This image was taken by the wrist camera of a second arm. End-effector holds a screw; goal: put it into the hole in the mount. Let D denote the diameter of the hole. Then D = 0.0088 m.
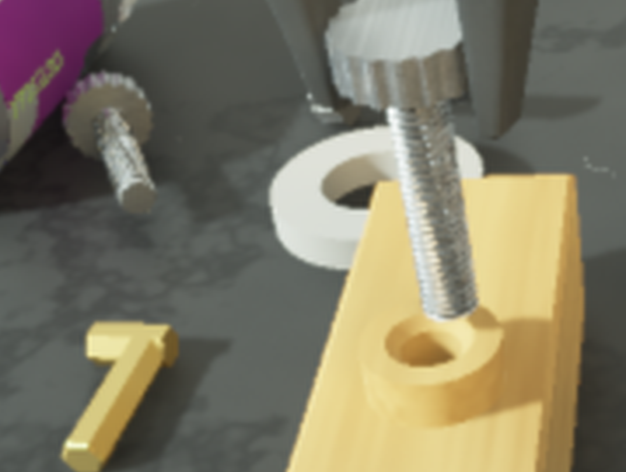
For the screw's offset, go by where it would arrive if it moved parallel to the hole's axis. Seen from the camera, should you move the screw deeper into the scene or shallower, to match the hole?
Shallower
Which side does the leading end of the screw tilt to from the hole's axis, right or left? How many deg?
1° right
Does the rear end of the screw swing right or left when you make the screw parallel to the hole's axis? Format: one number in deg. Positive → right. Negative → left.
1
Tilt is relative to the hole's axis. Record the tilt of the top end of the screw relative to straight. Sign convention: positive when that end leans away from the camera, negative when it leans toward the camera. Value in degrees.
-2°
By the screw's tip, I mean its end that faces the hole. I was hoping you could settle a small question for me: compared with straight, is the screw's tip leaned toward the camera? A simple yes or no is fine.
No
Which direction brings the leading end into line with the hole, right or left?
left
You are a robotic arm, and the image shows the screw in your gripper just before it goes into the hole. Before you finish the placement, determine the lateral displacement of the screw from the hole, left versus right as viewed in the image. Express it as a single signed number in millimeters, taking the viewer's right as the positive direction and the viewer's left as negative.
+4 mm
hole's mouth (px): (429, 338)
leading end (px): (451, 305)
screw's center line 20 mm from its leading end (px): (431, 184)
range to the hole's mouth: 19.2 cm
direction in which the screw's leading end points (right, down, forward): [0.13, 0.75, 0.65]
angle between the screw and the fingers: 0°
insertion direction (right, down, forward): [0.12, 0.78, 0.62]
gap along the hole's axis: 3 mm
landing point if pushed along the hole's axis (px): (453, 323)
